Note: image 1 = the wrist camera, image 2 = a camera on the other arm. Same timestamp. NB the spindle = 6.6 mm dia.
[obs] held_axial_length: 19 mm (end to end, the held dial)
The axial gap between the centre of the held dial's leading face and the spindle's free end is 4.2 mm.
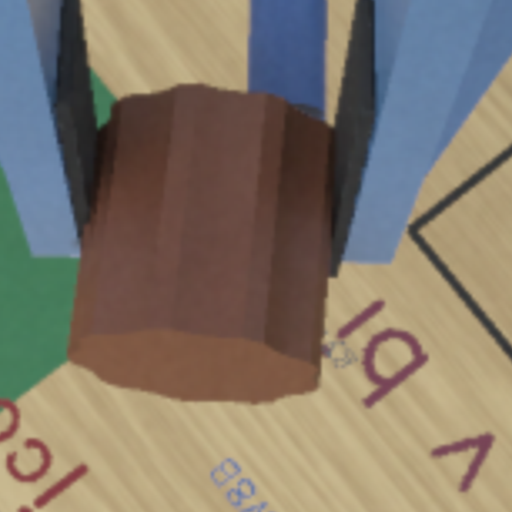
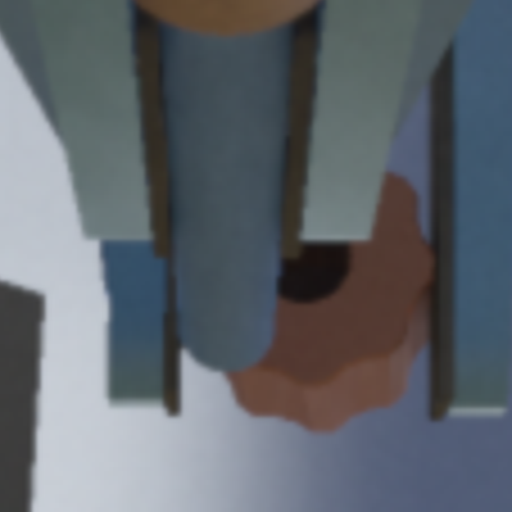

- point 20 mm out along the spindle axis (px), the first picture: [283, 356]

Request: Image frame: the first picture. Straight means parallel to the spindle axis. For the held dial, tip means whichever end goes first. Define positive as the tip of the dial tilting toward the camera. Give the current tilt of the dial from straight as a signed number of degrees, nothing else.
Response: -5.1
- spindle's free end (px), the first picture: [287, 116]

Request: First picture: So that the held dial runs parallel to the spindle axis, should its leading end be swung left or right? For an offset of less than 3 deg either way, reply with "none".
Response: left
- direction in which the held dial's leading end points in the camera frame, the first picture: [0.10, -0.93, 0.35]

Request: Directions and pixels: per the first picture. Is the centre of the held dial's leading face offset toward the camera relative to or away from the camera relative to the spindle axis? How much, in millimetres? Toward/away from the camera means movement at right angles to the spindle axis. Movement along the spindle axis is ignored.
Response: 6.8 mm toward
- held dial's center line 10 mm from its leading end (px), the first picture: [206, 257]
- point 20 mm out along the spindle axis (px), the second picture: [226, 405]
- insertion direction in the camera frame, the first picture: [0.02, -0.96, 0.27]
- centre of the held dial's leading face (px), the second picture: [304, 257]

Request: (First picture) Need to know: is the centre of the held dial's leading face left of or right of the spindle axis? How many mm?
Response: 5.3 mm left

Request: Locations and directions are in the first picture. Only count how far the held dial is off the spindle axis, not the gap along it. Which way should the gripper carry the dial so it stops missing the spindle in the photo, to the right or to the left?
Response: It should carry it to the right.
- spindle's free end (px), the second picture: [226, 327]
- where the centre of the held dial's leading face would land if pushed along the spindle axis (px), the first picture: [221, 85]
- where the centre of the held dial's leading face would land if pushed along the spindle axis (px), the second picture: [306, 237]
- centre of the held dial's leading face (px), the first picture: [220, 136]
